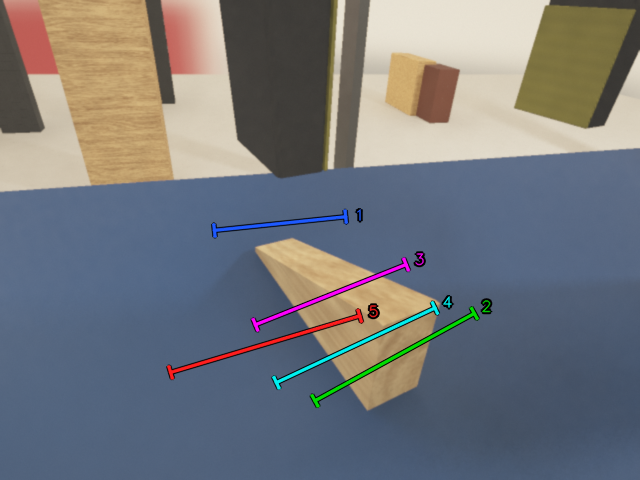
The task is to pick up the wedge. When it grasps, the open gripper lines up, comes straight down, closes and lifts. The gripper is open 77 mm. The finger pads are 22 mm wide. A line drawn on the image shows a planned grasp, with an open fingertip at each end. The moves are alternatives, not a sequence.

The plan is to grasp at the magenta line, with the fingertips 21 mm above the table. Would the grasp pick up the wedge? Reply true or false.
true

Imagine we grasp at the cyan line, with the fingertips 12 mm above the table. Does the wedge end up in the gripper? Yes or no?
Yes

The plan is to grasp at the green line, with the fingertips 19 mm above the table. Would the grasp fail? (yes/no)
no
